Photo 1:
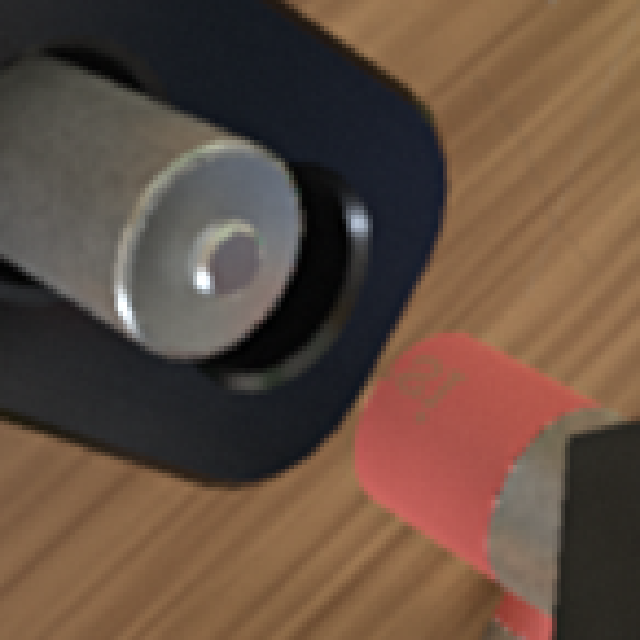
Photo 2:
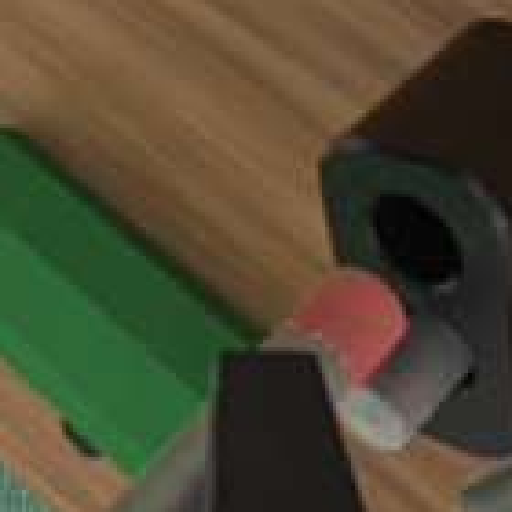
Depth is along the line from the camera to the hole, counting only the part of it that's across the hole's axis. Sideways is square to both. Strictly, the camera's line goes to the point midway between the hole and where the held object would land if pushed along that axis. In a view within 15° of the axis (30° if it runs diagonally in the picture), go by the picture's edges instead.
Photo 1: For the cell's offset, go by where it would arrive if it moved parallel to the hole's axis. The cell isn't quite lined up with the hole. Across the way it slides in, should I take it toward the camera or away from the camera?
toward
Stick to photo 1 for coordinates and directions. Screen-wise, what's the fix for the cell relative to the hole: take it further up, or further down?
Take it further up on the screen.
